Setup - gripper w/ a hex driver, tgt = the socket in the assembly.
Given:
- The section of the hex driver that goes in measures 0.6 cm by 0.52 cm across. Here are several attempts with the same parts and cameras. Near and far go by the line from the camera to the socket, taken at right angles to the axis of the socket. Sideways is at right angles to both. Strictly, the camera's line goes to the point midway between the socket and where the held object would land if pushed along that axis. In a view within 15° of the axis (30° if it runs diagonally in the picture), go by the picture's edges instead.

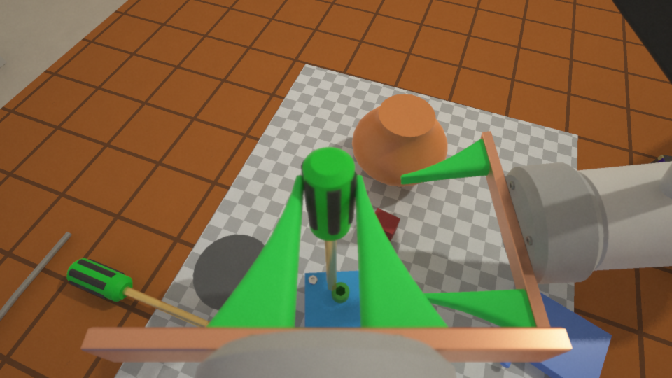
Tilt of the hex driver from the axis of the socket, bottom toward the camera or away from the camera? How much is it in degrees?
Toward, 4 degrees
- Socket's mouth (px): [340, 290]

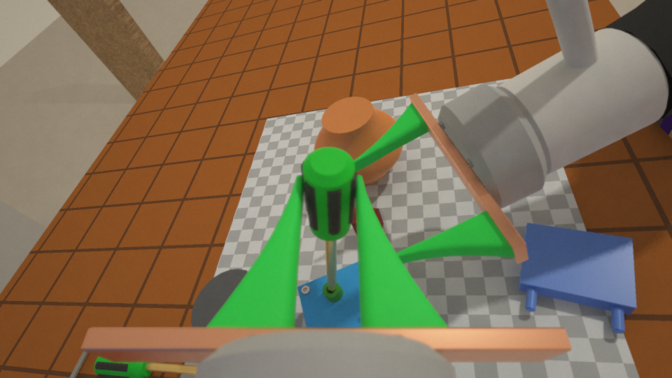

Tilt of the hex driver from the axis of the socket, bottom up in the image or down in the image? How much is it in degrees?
Up, 4 degrees
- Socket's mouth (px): [330, 288]

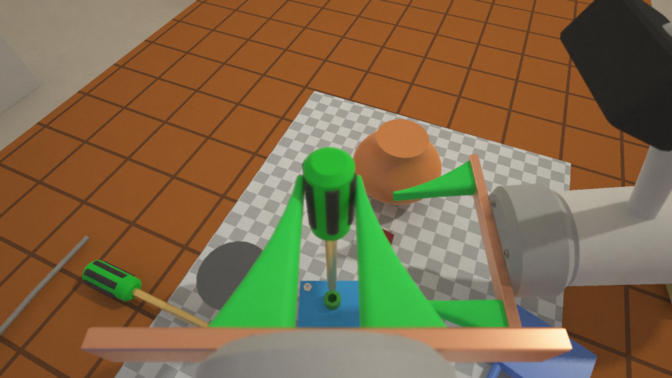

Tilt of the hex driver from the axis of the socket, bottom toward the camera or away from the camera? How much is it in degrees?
0 degrees
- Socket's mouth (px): [332, 298]

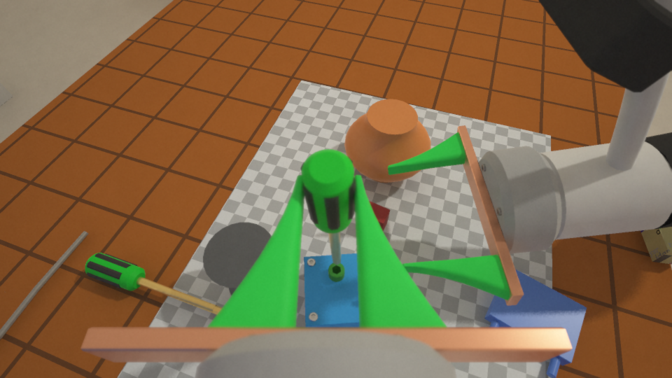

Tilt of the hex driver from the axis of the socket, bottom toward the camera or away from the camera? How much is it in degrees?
Away, 9 degrees
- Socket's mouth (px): [336, 269]

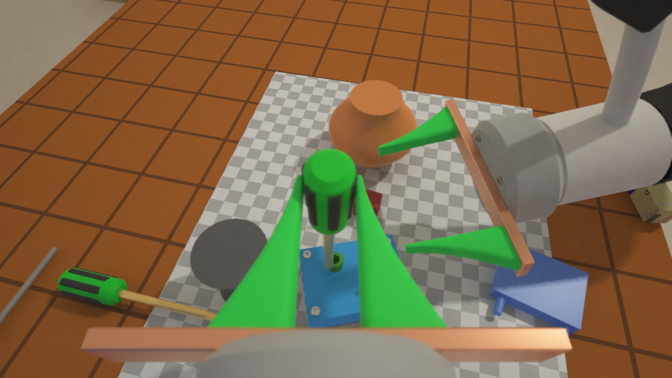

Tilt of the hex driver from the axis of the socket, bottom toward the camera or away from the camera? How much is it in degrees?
Away, 7 degrees
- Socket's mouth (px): [334, 259]

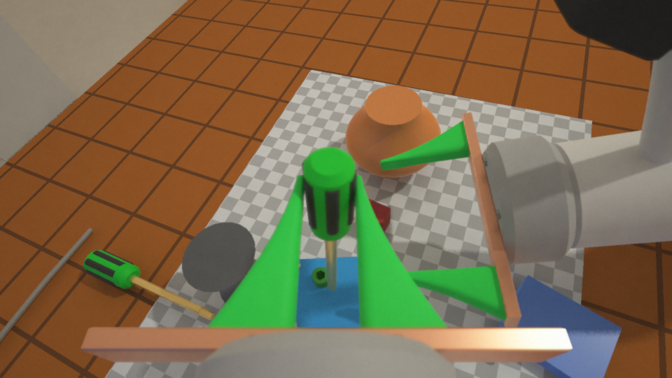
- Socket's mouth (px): [320, 275]

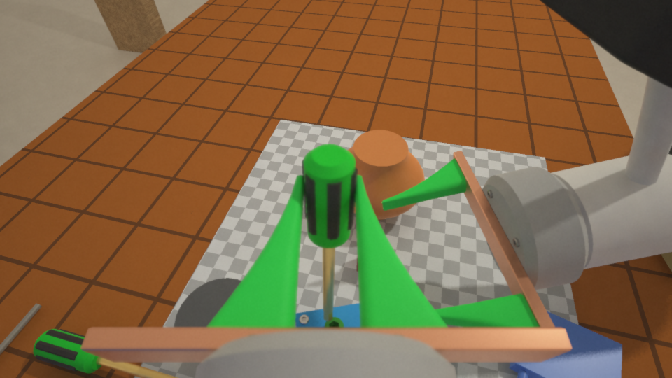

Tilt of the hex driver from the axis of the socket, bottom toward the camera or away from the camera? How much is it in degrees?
Toward, 4 degrees
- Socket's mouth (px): [334, 326]

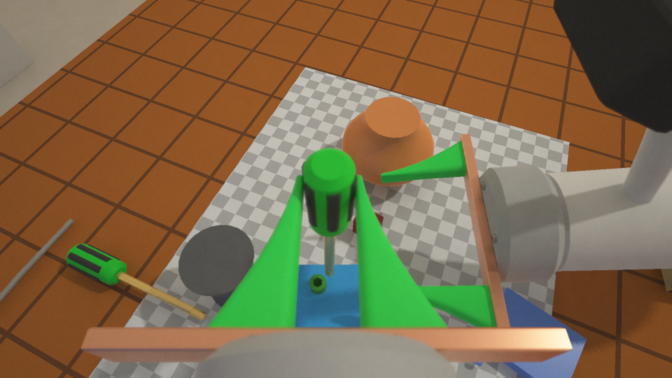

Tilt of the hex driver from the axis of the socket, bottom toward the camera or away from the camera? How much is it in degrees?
Away, 2 degrees
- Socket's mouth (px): [317, 282]
